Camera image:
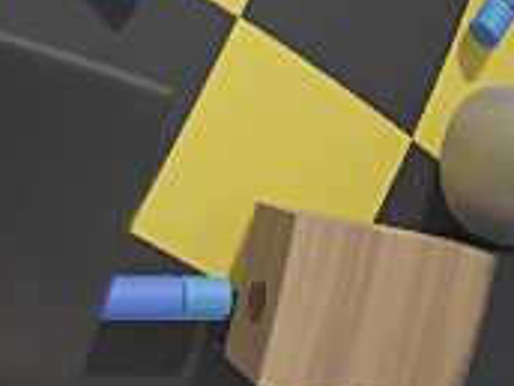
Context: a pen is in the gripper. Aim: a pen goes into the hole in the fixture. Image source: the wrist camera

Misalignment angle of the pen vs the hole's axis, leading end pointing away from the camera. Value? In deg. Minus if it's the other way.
-4
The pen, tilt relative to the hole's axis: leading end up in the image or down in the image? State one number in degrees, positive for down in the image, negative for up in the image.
-8
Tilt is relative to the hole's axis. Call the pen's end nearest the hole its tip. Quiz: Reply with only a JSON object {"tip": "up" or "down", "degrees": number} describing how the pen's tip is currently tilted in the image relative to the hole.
{"tip": "up", "degrees": 8}
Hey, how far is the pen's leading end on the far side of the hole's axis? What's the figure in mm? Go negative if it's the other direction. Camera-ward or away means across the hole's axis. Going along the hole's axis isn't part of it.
1.6
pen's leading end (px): x=226, y=298
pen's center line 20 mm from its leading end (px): x=139, y=298
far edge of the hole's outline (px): x=247, y=299
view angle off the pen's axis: 71 degrees
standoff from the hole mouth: 6.7 mm
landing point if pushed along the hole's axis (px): x=253, y=301
